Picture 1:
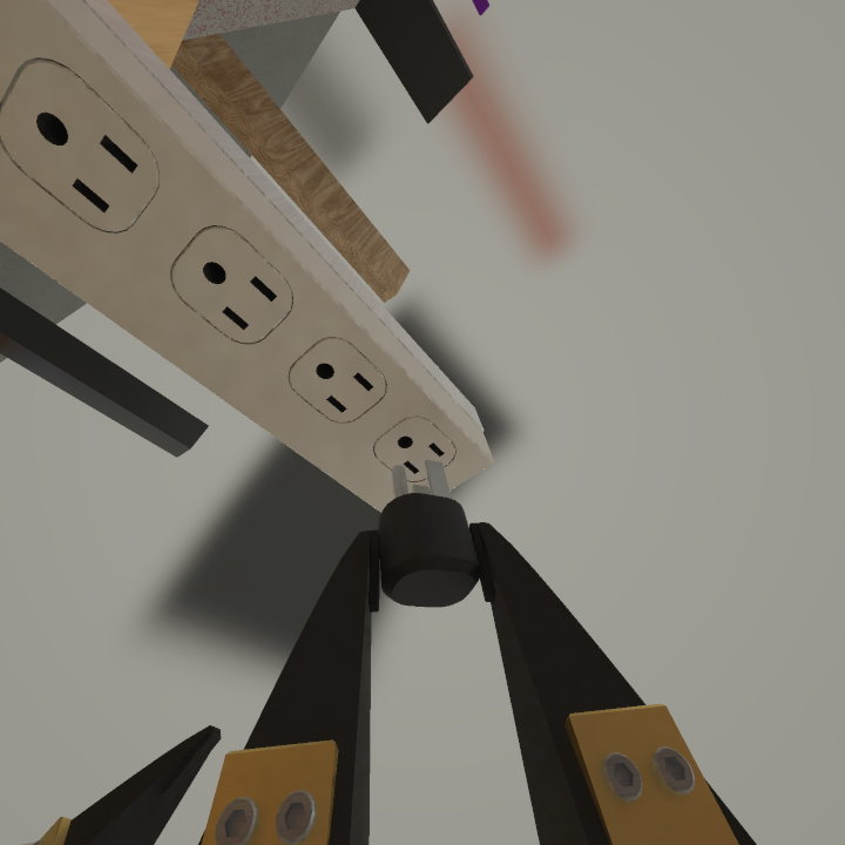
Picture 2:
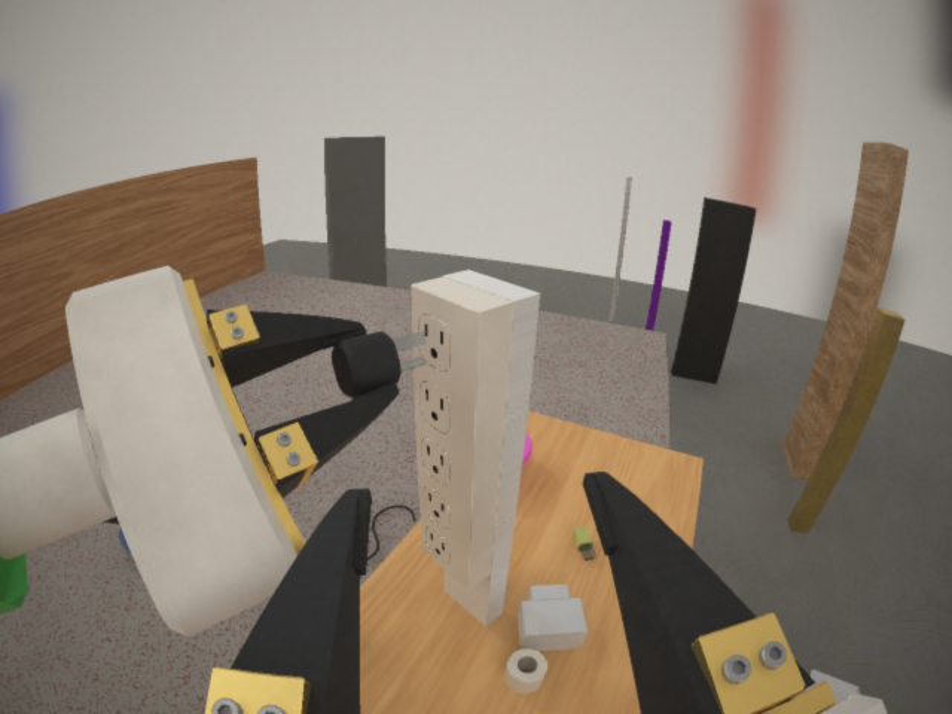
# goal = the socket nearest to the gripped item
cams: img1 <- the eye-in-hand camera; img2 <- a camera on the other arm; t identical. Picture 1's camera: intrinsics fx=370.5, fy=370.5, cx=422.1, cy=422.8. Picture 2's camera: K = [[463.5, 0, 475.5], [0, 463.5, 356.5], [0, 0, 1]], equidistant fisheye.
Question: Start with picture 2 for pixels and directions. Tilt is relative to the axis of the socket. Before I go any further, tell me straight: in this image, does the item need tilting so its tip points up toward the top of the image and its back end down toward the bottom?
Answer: Yes
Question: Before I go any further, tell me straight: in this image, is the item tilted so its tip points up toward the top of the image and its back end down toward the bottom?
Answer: No
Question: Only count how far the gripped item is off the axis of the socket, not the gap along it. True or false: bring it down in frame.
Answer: False
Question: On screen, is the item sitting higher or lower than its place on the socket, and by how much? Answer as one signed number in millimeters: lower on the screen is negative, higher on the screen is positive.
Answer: -0.9 mm
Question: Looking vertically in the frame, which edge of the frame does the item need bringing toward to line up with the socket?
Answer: The top edge
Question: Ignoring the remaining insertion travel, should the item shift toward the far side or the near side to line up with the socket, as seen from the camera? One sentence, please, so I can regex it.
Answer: It should shift toward the far side.
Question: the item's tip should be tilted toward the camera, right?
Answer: yes
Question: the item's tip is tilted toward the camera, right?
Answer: no
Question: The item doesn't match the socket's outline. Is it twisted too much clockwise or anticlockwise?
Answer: anticlockwise
